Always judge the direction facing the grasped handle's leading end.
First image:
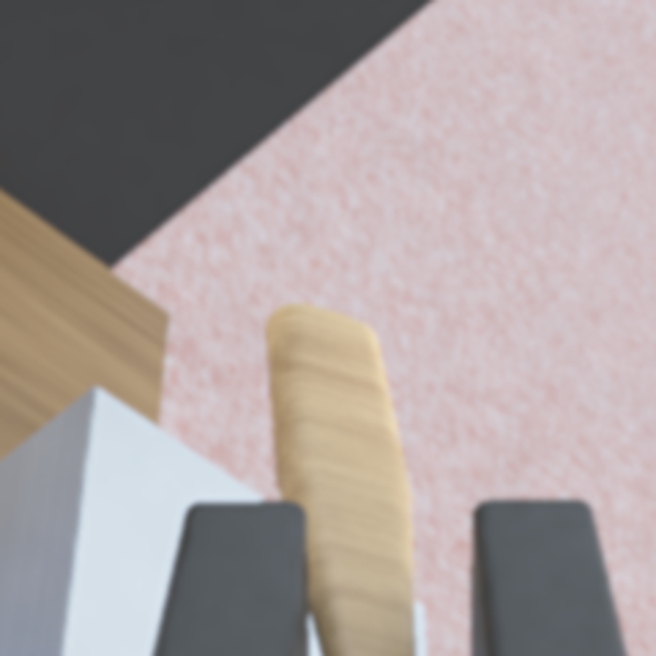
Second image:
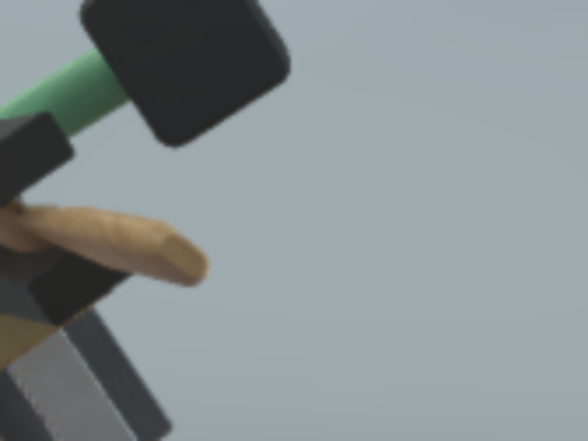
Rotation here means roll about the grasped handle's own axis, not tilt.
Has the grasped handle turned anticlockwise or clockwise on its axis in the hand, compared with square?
Anticlockwise
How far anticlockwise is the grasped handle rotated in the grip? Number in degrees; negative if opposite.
+19.6
